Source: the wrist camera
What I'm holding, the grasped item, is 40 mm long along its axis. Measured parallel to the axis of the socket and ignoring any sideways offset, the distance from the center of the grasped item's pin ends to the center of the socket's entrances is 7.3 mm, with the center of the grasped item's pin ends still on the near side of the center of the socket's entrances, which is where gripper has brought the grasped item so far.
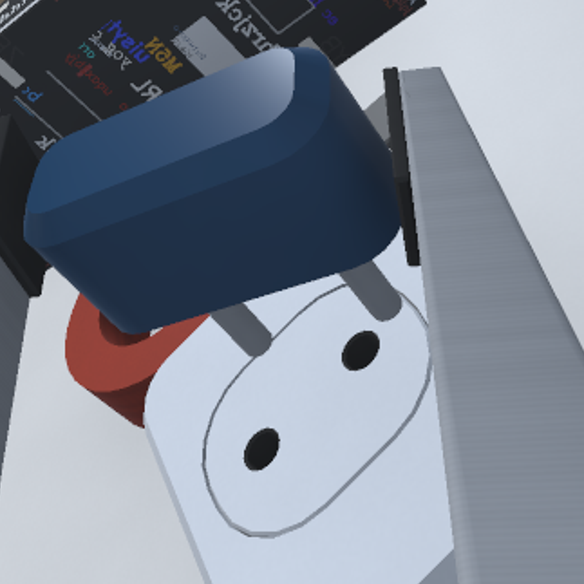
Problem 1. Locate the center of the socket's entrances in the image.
(311, 399)
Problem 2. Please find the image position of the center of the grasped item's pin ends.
(322, 327)
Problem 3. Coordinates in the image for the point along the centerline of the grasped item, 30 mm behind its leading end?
(201, 187)
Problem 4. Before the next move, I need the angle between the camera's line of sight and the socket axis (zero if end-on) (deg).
49°
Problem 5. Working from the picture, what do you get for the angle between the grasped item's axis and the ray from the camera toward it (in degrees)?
44°
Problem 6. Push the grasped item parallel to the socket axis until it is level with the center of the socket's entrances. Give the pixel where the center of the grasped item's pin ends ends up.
(354, 356)
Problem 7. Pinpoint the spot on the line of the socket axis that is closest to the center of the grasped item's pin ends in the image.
(278, 371)
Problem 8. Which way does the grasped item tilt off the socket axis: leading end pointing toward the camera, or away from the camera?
Away
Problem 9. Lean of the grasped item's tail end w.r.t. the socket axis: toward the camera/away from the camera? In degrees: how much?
Toward, 7°
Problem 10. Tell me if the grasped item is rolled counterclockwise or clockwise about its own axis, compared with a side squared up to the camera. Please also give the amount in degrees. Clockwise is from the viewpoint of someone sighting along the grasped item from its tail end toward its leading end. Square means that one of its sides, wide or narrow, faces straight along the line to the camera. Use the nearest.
Clockwise, 33°
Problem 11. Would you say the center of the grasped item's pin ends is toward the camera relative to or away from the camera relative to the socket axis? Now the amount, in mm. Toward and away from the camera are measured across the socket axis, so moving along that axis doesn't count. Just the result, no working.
Toward, 1.2 mm
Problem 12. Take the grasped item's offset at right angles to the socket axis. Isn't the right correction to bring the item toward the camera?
No
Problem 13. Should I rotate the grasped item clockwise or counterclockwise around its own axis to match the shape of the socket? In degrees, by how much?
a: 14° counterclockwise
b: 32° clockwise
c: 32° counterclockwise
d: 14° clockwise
c
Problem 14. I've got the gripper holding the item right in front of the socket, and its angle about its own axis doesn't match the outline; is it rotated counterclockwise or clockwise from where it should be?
It's rotated 32° clockwise from where it should be.
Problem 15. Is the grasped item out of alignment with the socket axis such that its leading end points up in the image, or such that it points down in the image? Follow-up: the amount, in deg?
Down, 5°
